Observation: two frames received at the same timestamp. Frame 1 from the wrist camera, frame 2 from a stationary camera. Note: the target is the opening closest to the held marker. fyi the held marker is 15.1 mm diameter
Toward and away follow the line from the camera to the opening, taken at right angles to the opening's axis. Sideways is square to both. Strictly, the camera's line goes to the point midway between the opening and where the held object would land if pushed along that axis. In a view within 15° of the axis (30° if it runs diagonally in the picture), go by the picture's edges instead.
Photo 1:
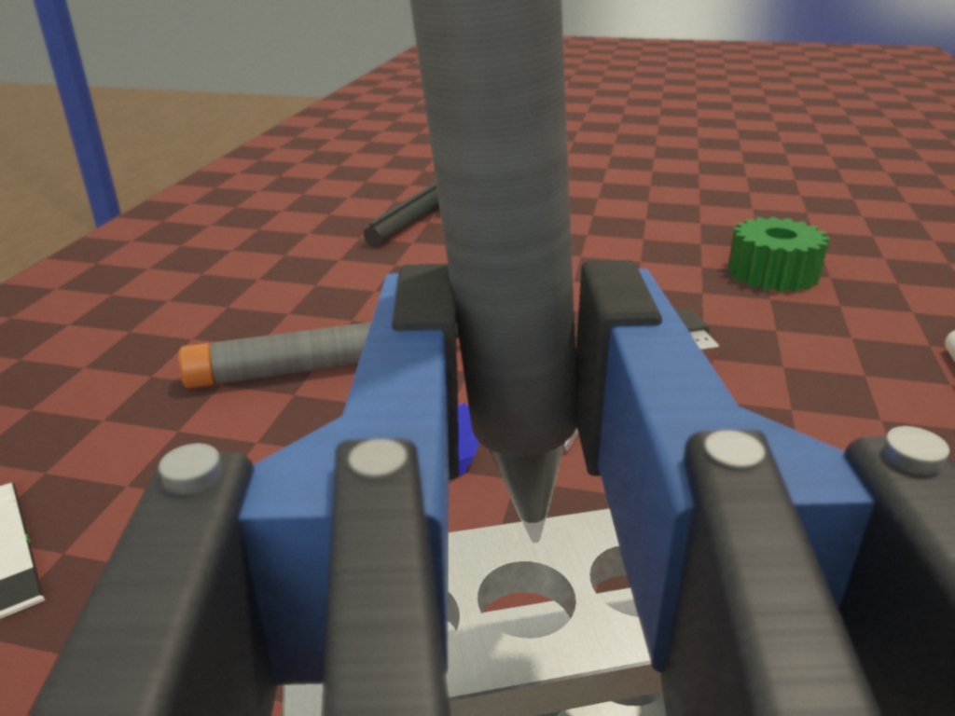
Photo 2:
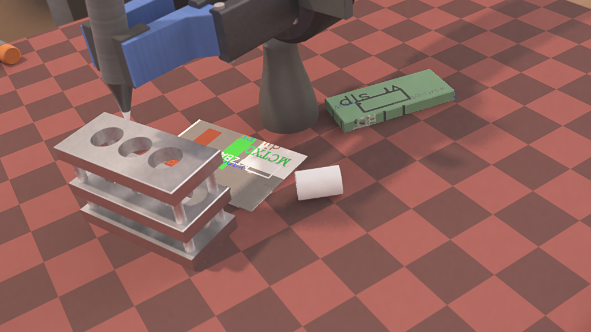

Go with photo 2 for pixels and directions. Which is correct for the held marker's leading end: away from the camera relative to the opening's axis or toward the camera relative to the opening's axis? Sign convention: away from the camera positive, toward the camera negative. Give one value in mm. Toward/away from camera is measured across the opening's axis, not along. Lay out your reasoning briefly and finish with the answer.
Photo 2: leading end at (127, 120), opening at (135, 146)
Photo 1: leading end at (535, 539), opening at (526, 597)
Let g be the gap along the axis, d the offset away from photo 2's camera, and s the offset to the right in photo 2
s ≈ 0.5 mm
In photo 2 it looks 12.8 mm out along the axis: 0.84 g + 0.55 d = 12.8
In photo 1 it looks 1.1 mm across the axis (right is positive): 0.94 d - 0.33 s = 1.1
Solving: g = 14.4 mm, d = 1.3 mm
=> 1.3

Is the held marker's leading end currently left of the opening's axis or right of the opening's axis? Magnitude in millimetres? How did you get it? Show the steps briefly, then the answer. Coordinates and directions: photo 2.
Leading end at (127, 120), opening at (135, 146)
Gap along the axis ≈ 14.4 mm
Pushed straight in, it lands at (135, 145)
Its miss has a component of 1.1 px right
Scale that way ≈ 2.11 px/mm
Offset = 1.1 / 2.11 = 0.5 mm
=> Right, 0.5 mm

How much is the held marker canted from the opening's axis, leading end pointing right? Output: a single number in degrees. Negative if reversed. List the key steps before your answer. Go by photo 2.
Leading end at (127, 120)
50 mm back along its center line: (109, 23)
If it were straight, that would be at (95, 23)
The difference has a component of 12.5 px right
At about 2.43 px/mm, that's 12.5 / 2.43 = 5.1 mm
Its tail end leans asin(5.1 / 50) = 6° that way, so its leading end points left
=> -6
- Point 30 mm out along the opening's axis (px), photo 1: (531, 457)
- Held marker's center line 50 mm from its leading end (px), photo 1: (509, 260)
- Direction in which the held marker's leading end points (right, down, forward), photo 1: [0.11, 0.81, 0.57]
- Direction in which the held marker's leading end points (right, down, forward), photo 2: [-0.01, 0.77, 0.63]
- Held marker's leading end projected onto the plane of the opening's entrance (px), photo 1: (532, 602)

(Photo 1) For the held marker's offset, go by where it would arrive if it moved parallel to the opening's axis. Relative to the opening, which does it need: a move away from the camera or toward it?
away
